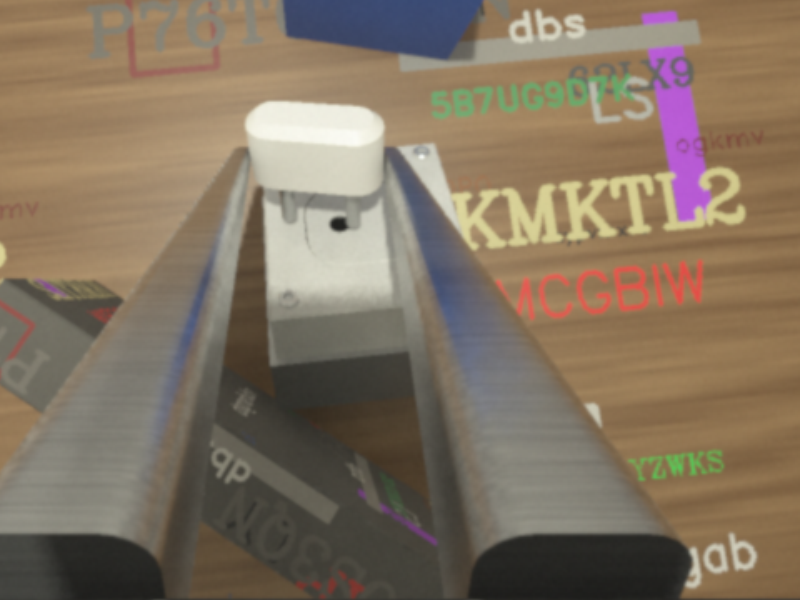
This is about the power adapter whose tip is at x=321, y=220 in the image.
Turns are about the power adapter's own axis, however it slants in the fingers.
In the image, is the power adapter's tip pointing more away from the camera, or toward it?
away
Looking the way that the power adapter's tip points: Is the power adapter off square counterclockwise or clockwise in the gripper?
clockwise
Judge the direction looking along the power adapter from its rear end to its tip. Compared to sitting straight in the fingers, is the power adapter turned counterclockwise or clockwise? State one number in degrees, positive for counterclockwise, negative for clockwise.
-10
